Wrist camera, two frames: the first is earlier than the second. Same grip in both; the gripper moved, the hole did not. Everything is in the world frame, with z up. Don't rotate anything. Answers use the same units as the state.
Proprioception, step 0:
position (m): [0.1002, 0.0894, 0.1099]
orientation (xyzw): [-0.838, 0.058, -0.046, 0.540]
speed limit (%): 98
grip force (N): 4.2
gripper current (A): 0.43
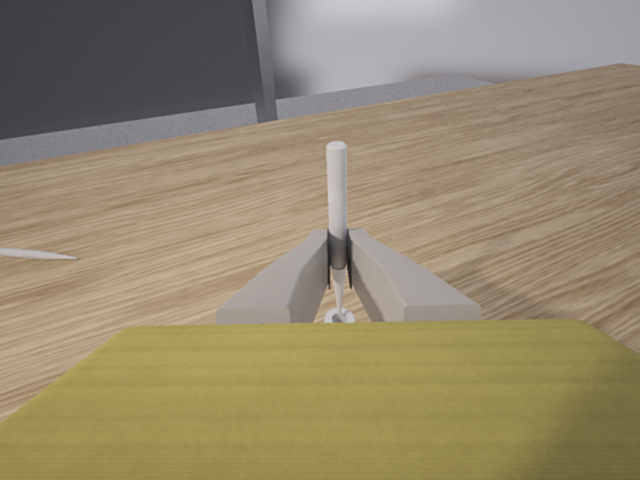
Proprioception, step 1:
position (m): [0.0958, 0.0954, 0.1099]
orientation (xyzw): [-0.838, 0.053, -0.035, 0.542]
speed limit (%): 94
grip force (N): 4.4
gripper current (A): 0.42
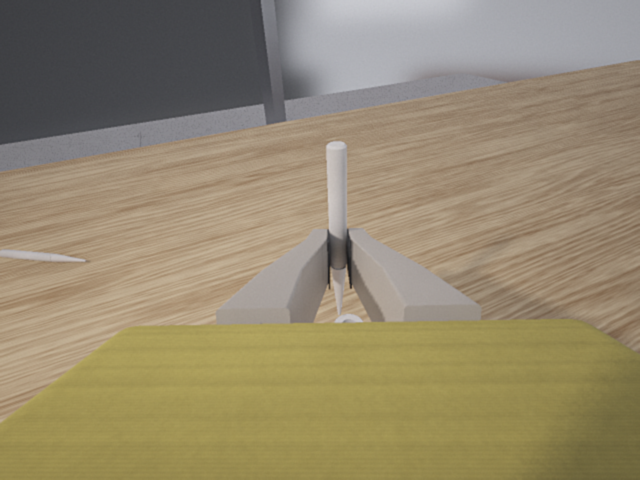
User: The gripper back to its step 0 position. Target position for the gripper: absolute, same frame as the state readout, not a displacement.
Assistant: [0.1002, 0.0894, 0.1099]
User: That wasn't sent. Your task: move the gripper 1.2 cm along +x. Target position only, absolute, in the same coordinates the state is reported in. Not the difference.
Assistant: [0.1078, 0.0954, 0.1099]
